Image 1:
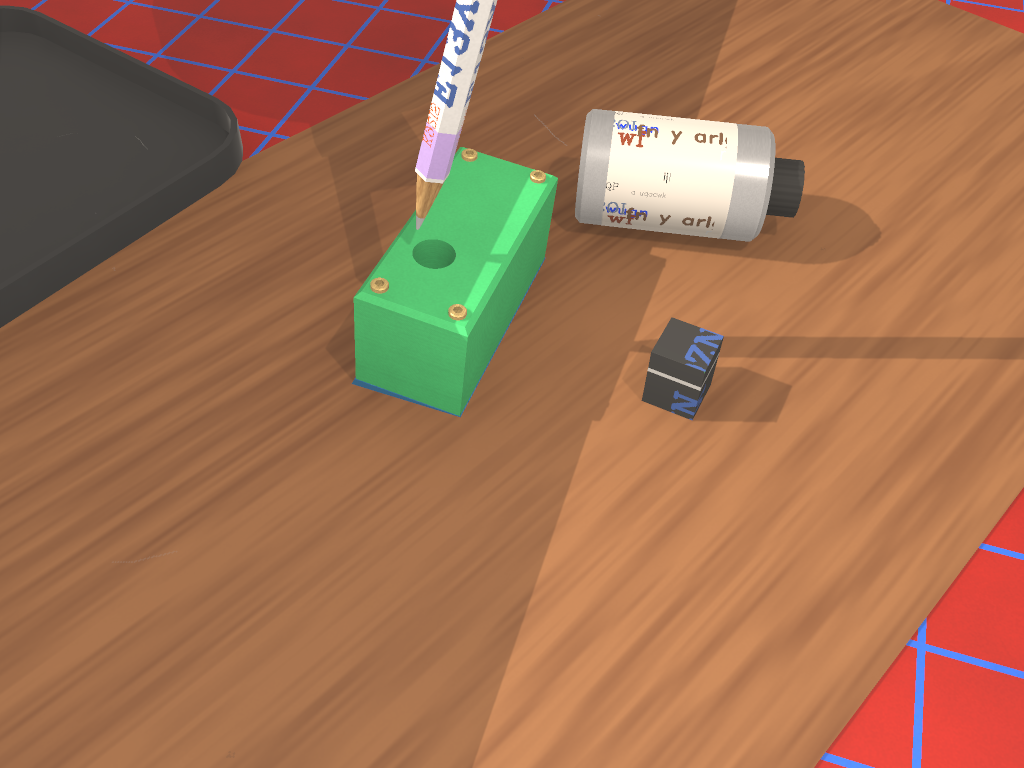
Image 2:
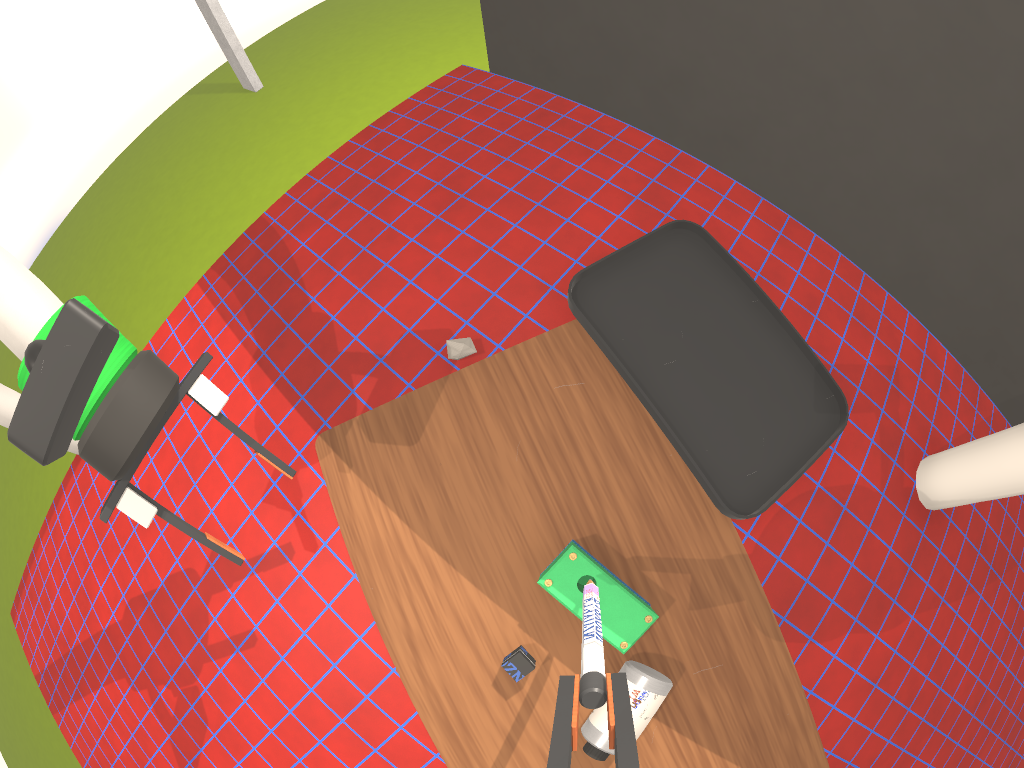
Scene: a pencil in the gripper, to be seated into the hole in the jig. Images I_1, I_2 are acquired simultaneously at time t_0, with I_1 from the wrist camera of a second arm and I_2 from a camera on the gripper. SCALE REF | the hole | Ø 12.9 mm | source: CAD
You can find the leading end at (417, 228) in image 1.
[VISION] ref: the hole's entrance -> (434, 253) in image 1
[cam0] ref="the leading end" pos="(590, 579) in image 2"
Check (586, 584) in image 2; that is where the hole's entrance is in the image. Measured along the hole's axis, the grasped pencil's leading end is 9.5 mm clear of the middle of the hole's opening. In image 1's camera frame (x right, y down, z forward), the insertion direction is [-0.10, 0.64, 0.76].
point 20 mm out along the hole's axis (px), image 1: (437, 200)
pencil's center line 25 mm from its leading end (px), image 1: (435, 158)
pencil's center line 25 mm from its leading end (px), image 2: (590, 592)
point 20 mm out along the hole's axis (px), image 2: (588, 589)
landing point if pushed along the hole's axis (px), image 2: (589, 577)
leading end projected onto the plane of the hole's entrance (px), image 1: (416, 253)
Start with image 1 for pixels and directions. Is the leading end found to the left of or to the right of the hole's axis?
left
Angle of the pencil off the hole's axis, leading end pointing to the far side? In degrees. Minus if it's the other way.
-1
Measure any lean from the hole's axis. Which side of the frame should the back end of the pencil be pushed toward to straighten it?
Left
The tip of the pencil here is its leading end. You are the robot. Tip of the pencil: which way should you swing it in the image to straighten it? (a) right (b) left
a
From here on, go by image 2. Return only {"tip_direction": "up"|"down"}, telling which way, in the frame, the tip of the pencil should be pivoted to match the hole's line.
{"tip_direction": "down"}
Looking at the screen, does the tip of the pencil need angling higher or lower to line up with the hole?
Lower
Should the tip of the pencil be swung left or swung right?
It should be swung left.
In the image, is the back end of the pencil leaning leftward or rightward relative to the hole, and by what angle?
Leftward, 2°
